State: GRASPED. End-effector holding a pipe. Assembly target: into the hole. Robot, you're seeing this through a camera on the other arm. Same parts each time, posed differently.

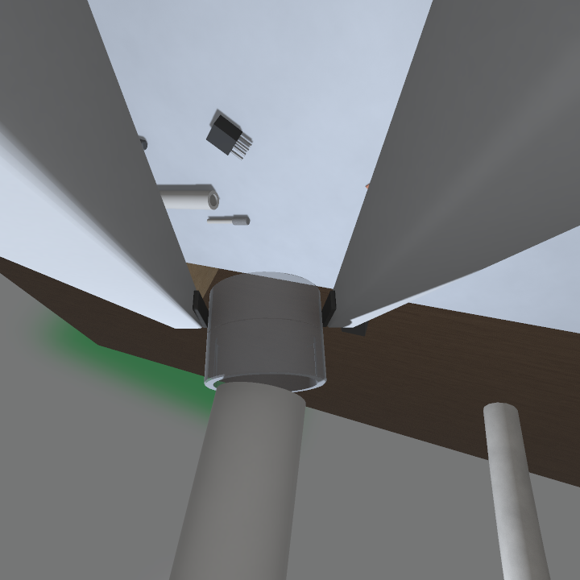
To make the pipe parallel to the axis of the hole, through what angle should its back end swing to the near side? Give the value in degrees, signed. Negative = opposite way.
-8
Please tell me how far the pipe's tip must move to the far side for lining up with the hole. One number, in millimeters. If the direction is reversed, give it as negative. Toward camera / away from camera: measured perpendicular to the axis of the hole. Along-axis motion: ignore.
-3.3
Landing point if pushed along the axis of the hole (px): x=261, y=387

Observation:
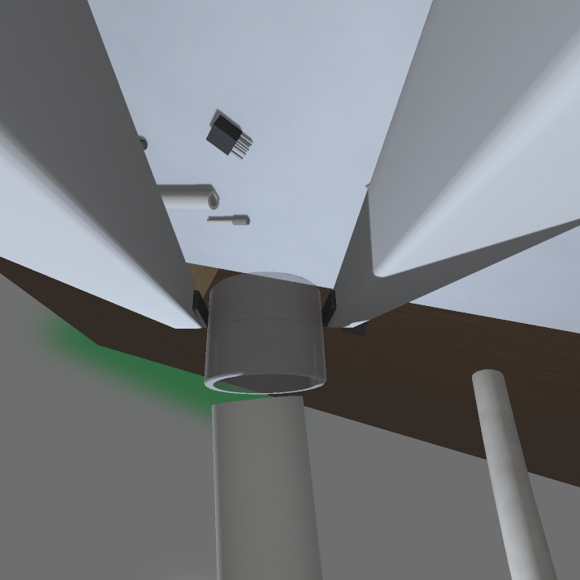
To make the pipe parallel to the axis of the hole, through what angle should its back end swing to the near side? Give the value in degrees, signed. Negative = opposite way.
+5
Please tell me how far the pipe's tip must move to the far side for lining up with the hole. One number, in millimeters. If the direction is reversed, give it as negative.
-3.6
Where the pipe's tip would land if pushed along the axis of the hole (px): x=258, y=387

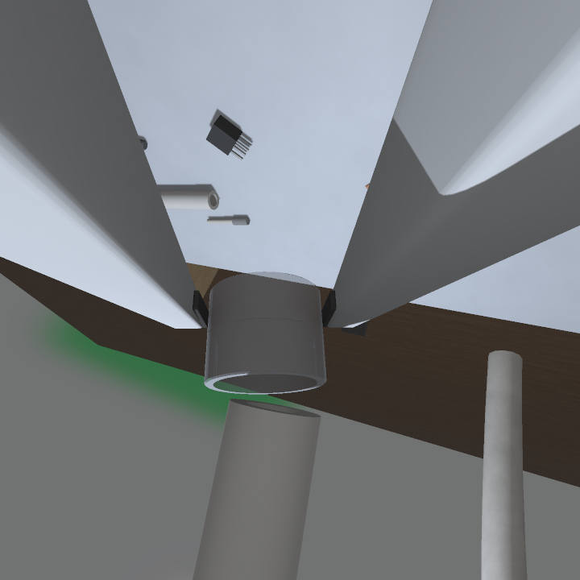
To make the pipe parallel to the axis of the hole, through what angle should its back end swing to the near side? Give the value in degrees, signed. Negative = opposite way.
+11
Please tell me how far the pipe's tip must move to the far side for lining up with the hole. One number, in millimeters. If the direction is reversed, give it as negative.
-1.6
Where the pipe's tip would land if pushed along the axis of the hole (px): x=275, y=385

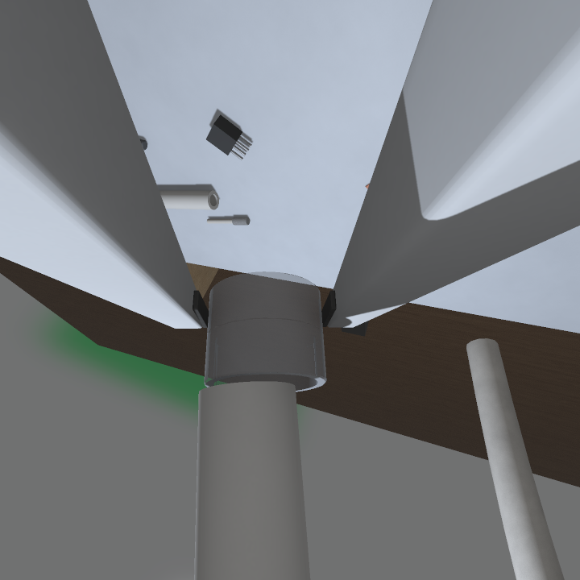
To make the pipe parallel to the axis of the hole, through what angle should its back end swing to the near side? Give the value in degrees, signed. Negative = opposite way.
+1
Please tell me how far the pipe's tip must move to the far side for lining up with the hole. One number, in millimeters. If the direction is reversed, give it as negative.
+2.7
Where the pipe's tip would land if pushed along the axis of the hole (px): x=247, y=383

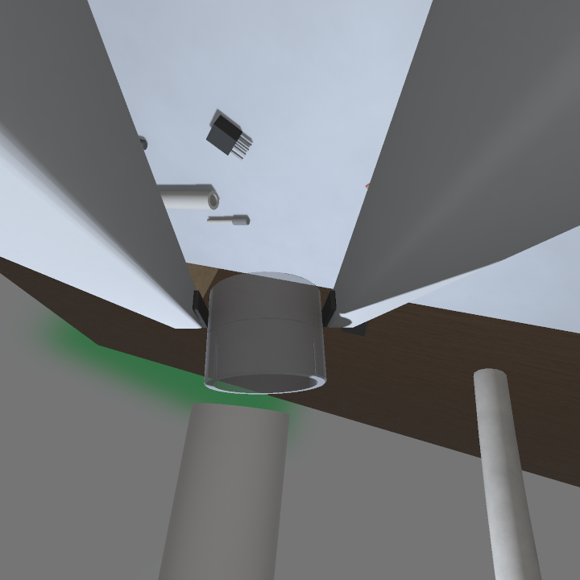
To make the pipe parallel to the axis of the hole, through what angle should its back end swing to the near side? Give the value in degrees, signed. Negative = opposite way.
+3
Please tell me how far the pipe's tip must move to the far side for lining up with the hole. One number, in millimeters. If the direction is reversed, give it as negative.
+2.4
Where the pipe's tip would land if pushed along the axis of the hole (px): x=241, y=383

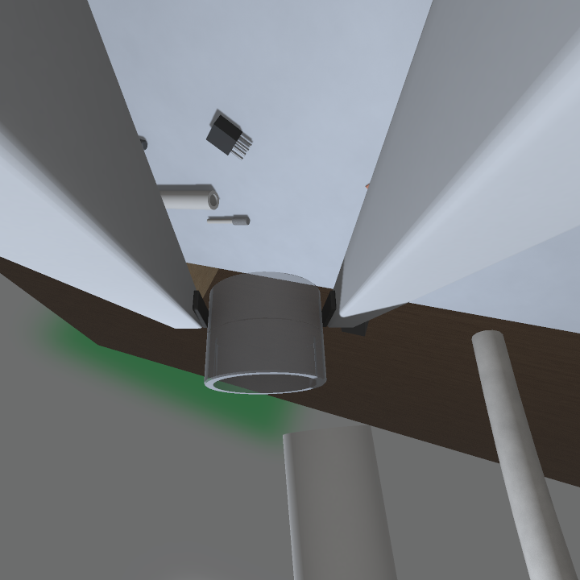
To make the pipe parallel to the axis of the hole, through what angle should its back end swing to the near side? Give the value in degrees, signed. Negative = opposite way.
0
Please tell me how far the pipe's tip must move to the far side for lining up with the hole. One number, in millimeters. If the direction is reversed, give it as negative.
-10.0
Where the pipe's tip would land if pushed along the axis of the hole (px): x=323, y=388

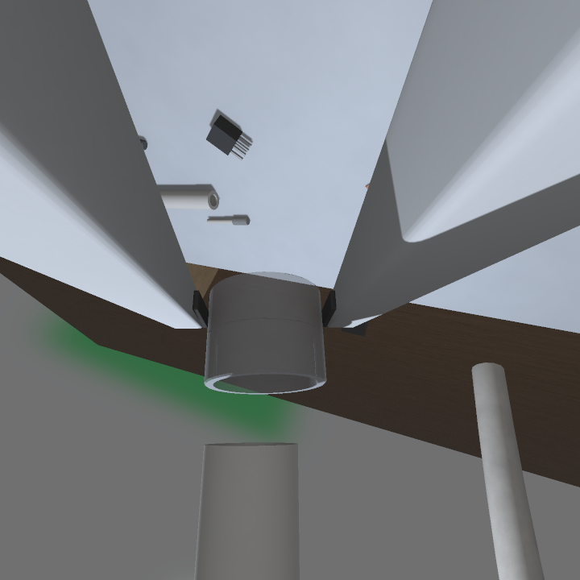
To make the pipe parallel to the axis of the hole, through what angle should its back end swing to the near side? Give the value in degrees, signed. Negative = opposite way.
+3
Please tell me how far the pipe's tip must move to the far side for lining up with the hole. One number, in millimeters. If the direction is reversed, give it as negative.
-5.8
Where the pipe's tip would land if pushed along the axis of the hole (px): x=252, y=388

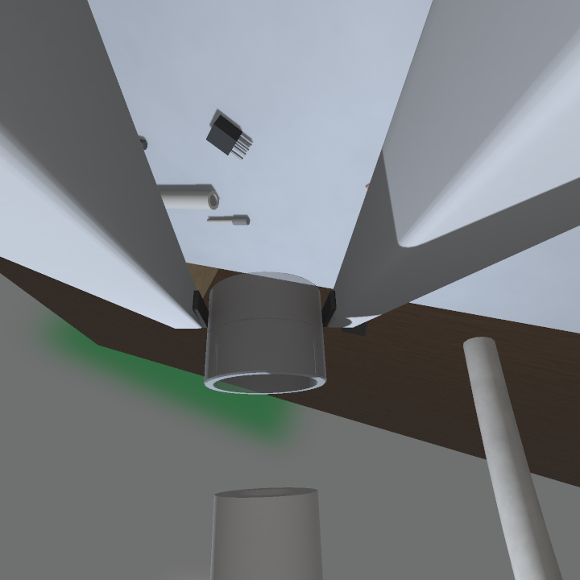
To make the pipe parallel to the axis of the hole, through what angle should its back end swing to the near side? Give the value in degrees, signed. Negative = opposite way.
0
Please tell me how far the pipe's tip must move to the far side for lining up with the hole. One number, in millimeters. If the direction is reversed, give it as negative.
0.0
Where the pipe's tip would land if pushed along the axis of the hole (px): x=266, y=384
